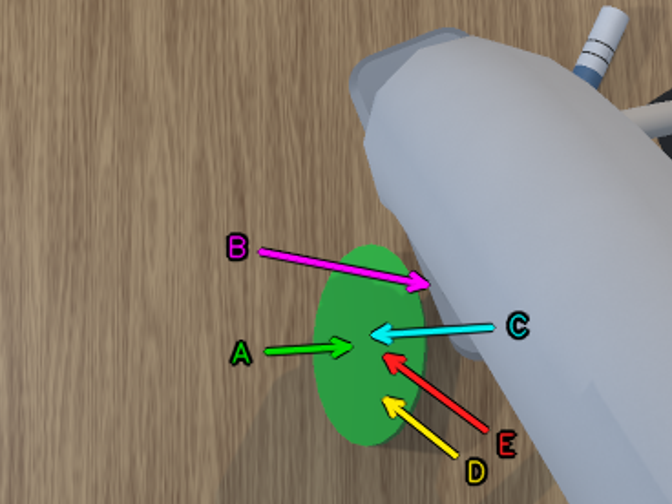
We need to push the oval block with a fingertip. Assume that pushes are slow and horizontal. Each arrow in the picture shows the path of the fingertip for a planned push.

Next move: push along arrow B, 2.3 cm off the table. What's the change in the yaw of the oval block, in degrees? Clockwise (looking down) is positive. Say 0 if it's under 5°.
44

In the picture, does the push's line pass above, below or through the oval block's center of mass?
Above it

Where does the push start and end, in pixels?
From (261, 251) to (425, 284)
